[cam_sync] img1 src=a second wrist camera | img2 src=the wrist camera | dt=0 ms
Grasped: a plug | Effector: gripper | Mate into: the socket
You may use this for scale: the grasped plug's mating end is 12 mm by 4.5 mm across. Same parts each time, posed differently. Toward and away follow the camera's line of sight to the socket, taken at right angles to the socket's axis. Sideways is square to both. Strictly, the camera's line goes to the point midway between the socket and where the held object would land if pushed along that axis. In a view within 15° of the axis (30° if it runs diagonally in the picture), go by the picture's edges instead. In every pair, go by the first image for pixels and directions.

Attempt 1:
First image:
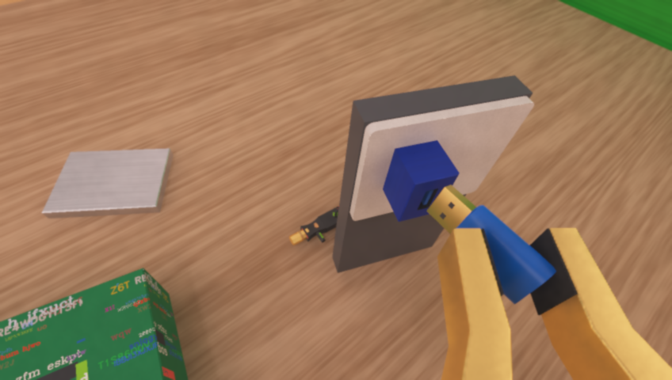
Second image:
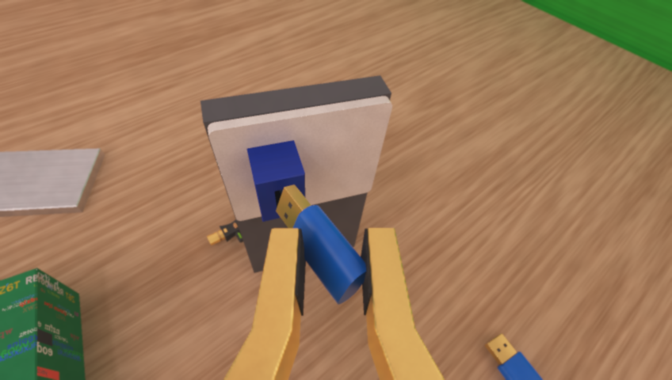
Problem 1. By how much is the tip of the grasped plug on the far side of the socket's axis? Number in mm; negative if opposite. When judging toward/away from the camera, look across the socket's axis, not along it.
-5
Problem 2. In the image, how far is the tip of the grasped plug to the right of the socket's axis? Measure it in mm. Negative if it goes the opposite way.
+4
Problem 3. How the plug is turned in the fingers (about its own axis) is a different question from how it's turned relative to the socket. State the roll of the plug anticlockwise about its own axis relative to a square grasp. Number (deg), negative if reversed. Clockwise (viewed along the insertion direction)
-25
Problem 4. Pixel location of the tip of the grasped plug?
(438,197)
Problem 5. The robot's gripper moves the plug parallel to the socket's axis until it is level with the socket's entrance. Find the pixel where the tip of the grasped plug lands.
(433,189)

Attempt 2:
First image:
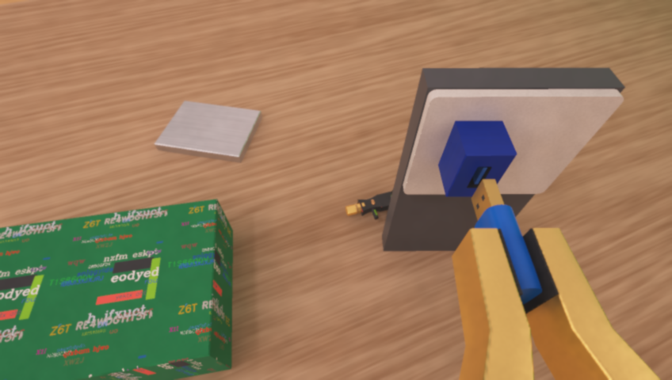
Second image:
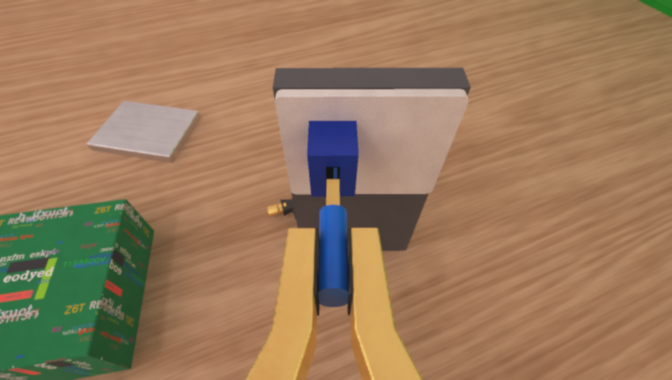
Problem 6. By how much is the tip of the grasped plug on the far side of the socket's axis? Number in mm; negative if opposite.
0
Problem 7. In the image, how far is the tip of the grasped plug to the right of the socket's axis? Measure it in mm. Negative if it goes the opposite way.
0
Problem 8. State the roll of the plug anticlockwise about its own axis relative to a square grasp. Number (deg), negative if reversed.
0
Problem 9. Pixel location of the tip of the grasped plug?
(482,188)
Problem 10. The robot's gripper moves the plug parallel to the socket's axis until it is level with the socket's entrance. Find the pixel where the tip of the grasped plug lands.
(478,177)

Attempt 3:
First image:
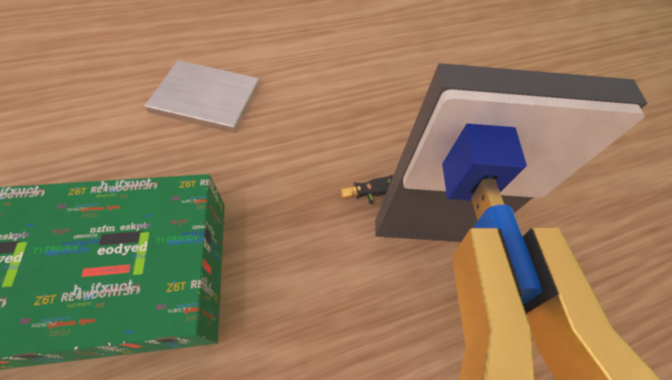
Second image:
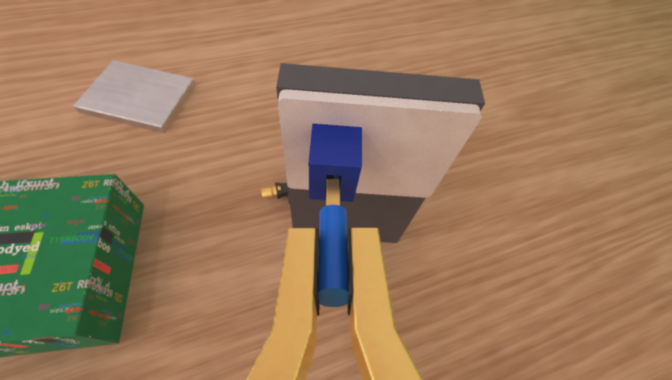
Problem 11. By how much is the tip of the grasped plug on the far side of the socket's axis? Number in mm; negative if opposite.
+1
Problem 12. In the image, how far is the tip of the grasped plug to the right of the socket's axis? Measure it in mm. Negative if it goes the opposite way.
-1
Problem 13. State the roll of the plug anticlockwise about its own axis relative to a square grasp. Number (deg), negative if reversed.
0
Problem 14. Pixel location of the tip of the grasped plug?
(482,188)
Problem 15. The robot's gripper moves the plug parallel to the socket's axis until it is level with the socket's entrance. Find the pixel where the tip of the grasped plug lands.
(482,186)

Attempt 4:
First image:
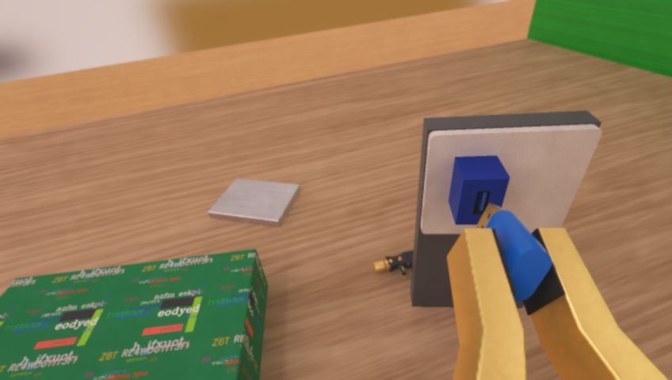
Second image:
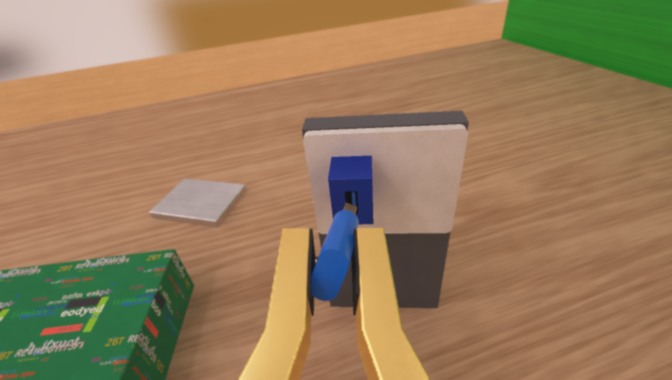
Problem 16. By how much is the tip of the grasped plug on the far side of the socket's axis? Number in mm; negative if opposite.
-3
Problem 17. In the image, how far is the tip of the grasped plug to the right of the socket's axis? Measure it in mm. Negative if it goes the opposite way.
0
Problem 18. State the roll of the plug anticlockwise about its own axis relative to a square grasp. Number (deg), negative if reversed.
-19
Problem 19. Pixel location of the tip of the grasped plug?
(487,218)
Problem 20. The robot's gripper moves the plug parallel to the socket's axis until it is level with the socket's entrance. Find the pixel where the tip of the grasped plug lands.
(478,198)

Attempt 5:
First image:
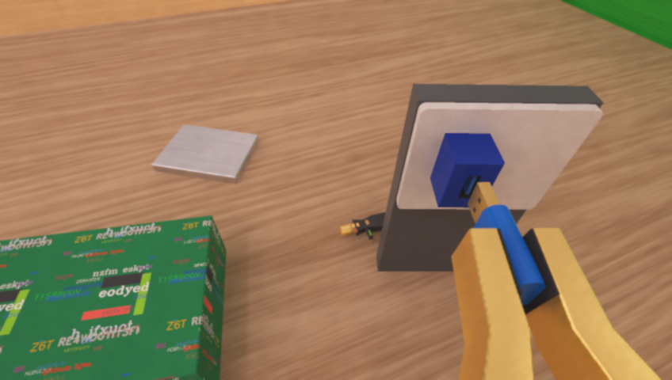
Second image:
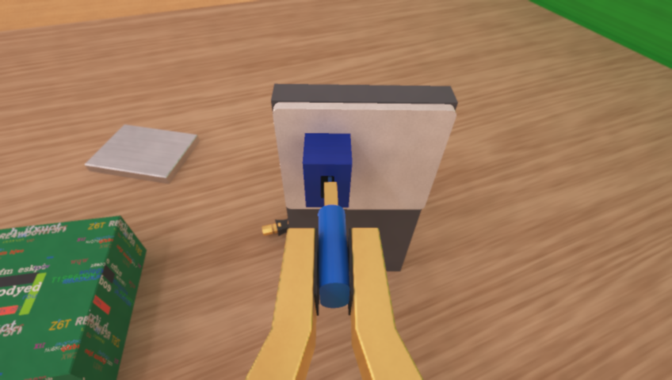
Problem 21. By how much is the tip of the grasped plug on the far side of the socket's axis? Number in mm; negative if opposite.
-1
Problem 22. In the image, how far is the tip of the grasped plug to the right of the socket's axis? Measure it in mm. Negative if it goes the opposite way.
+2
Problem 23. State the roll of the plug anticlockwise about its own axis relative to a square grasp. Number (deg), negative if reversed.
0
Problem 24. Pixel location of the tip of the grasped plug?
(478,192)
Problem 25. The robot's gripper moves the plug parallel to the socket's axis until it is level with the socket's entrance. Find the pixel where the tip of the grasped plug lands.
(474,183)

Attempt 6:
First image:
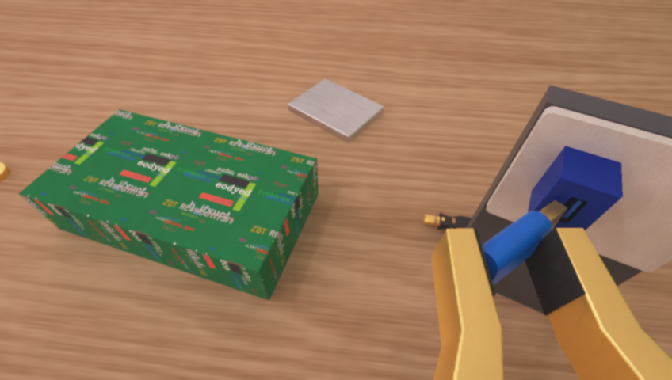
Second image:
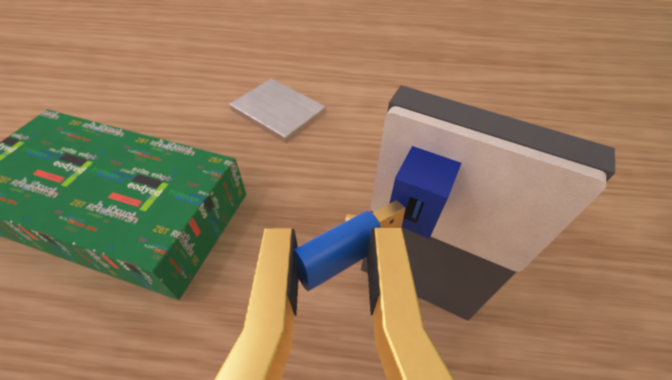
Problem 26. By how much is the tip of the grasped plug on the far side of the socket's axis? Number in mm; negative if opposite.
0
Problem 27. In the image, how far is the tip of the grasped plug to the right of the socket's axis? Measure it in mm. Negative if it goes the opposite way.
-4
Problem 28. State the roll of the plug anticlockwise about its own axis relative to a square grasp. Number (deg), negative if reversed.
+1
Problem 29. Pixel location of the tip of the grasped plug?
(553,215)
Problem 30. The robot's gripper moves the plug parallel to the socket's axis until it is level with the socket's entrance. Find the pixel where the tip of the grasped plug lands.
(554,209)
